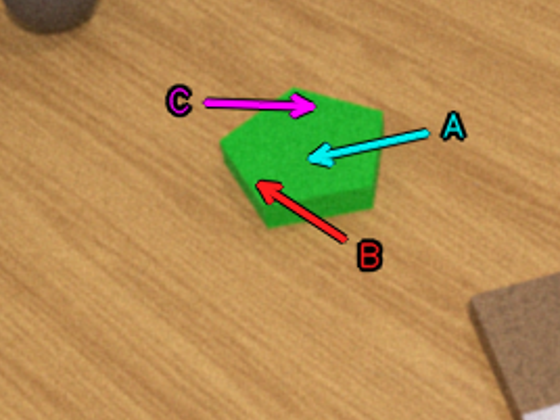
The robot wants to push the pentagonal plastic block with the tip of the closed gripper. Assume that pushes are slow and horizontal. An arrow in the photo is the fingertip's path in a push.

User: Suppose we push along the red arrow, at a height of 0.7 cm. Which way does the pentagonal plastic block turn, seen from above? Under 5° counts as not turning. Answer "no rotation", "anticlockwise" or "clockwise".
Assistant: clockwise
